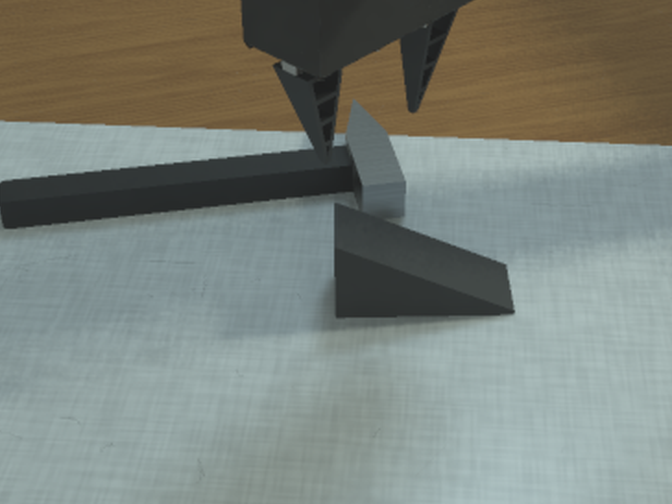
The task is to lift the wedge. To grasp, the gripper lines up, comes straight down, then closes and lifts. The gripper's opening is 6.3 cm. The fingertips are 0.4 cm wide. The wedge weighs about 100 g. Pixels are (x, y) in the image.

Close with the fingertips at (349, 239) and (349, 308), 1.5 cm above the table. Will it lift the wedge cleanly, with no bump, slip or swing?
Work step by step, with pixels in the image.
Way in: clear.
The fingers overlap it by 3.2 cm from their tips.
Width at the pads: 4.2 cm
Once gripped, the pads press on it head-on.
Weight: about 100 g
Center of mass: (397, 270), 2.7 cm horizontally from the middle of where it's gripped
The pads can hold that.
Answer: Yes.
